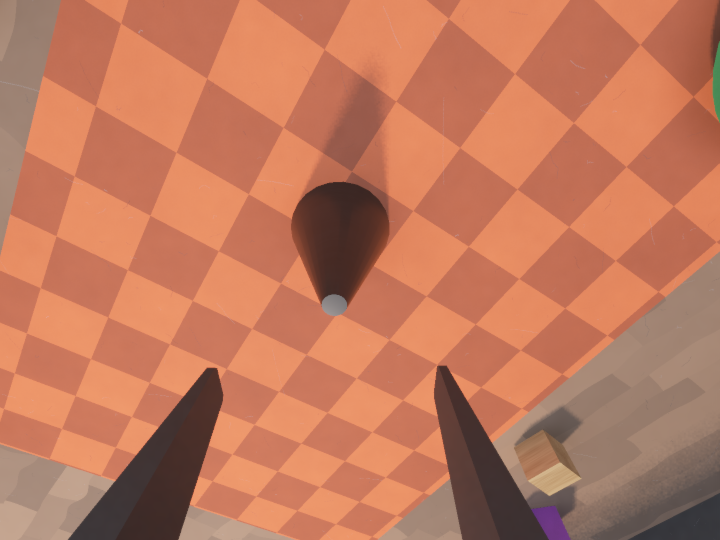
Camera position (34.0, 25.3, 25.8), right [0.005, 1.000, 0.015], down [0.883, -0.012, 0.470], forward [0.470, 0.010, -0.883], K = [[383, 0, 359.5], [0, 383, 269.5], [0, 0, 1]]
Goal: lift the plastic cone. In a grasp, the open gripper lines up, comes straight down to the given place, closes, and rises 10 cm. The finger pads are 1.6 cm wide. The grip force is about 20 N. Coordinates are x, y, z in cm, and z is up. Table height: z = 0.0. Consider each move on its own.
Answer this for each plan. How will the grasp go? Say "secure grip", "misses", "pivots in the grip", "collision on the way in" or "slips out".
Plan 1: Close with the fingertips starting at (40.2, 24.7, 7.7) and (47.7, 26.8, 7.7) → slips out
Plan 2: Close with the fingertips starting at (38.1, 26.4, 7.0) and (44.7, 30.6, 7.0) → misses
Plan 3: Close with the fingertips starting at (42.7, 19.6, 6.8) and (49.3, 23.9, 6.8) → misses
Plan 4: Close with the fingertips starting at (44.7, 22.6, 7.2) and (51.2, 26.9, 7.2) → collision on the way in
